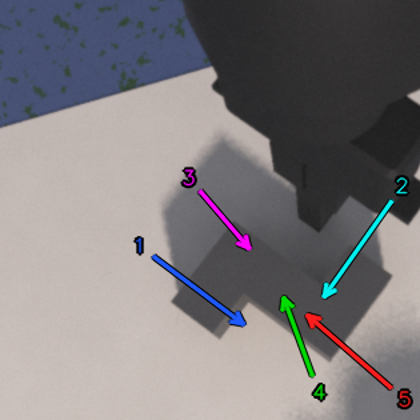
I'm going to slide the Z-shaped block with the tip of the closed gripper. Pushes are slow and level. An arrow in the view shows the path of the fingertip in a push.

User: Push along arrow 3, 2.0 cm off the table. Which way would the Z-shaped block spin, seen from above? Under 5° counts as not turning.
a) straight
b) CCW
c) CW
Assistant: a
